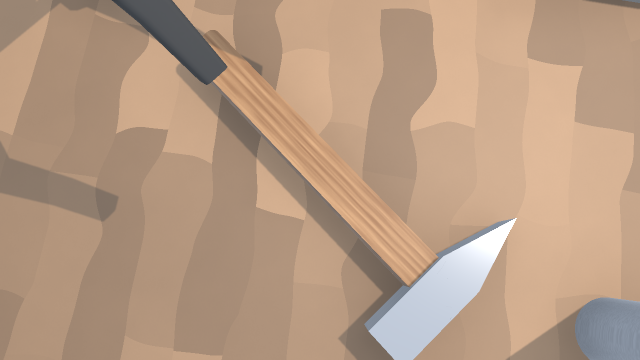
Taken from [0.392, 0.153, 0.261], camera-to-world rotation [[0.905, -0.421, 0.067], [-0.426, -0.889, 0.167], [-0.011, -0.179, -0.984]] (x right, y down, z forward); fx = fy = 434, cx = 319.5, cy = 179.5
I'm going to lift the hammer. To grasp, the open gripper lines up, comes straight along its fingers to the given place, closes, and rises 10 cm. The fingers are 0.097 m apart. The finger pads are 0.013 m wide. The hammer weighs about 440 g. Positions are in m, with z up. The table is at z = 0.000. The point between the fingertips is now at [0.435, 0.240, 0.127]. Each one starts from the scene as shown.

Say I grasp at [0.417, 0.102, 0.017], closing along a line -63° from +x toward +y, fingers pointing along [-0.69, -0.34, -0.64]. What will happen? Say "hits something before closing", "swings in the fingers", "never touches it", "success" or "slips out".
success

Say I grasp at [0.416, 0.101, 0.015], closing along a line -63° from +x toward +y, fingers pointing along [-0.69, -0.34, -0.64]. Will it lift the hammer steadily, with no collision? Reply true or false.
true
